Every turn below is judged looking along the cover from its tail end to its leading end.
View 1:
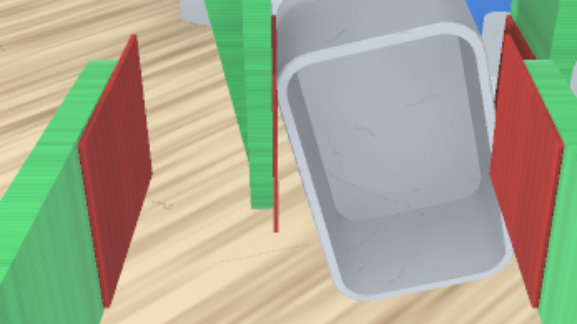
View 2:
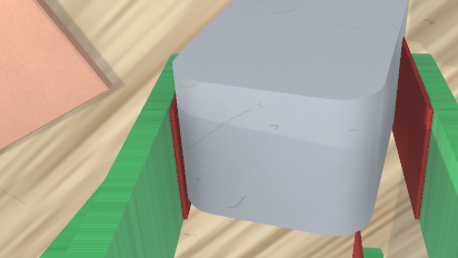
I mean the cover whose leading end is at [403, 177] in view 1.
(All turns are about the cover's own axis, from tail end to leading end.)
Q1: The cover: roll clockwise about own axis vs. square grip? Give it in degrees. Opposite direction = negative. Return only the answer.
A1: 14
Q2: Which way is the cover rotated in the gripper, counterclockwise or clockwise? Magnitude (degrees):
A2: clockwise, 14°
